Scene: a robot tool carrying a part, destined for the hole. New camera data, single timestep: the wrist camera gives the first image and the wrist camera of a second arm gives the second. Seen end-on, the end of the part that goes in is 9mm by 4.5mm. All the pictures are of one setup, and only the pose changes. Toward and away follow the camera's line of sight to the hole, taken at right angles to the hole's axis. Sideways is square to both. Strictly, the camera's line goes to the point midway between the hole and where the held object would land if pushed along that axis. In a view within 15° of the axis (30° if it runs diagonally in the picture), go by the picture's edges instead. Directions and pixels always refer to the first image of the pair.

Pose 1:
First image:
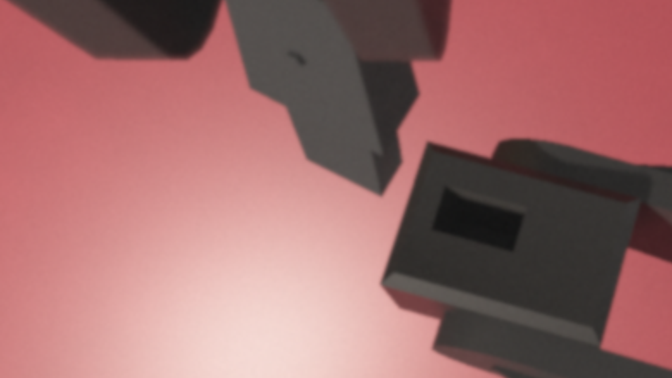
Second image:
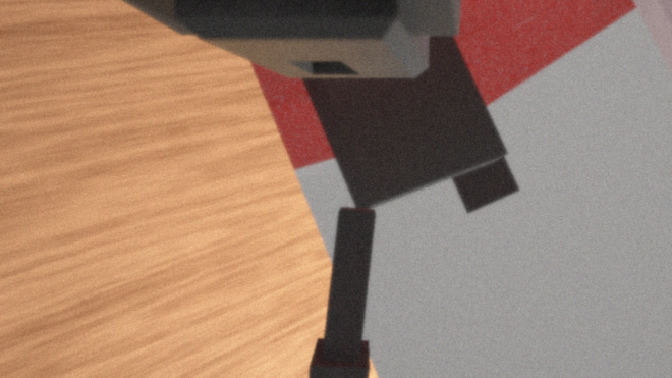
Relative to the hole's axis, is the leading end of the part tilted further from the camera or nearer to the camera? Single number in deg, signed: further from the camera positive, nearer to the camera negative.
-2

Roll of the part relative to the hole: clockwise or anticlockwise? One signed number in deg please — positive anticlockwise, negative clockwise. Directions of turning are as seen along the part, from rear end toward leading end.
-11

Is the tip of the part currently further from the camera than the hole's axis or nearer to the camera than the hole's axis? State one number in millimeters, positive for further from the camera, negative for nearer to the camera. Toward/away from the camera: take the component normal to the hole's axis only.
7

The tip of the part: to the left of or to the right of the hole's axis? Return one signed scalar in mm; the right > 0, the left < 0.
-10

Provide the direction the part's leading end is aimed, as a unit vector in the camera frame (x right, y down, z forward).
[-0.09, 0.33, 0.94]

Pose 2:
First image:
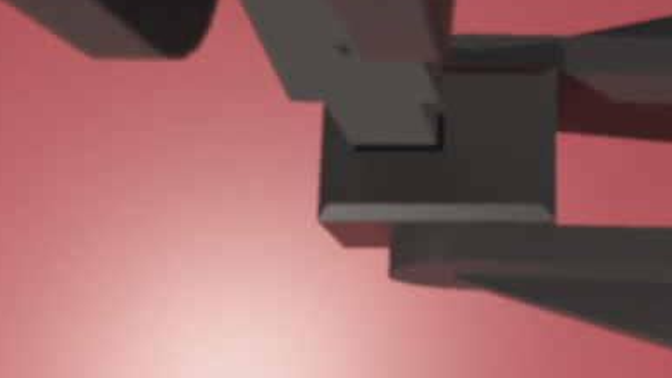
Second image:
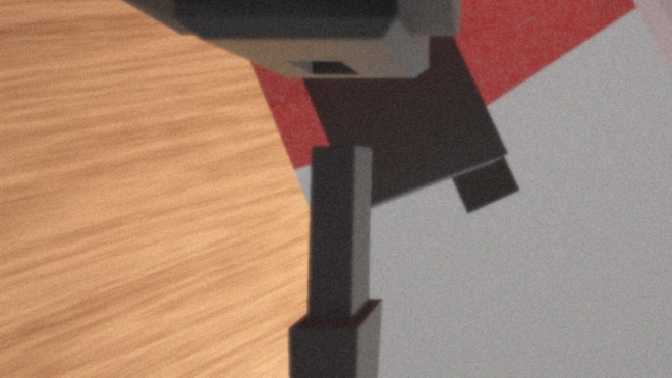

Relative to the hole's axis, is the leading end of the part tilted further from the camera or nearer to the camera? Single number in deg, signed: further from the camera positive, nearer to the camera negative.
0

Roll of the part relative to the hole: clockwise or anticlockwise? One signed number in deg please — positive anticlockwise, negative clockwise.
0

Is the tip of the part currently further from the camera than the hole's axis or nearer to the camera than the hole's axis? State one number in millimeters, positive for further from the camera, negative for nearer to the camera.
-2

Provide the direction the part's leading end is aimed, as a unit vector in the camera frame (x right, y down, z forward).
[-0.01, 0.23, 0.97]

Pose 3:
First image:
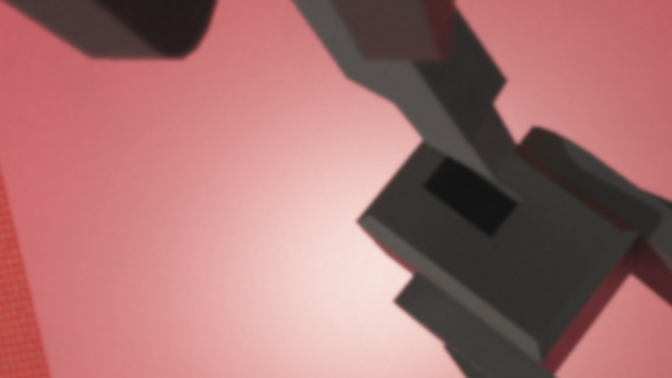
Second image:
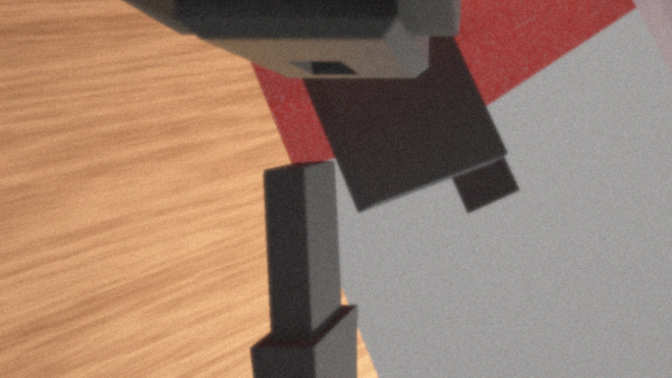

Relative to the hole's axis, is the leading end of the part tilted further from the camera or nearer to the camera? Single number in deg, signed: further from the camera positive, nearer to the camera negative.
-3

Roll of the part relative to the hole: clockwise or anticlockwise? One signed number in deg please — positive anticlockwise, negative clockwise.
6

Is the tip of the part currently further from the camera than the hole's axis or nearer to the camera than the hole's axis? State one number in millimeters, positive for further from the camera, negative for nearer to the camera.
1

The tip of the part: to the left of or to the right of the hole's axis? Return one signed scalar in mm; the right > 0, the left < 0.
2

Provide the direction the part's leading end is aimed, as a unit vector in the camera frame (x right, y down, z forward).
[0.15, 0.28, 0.95]
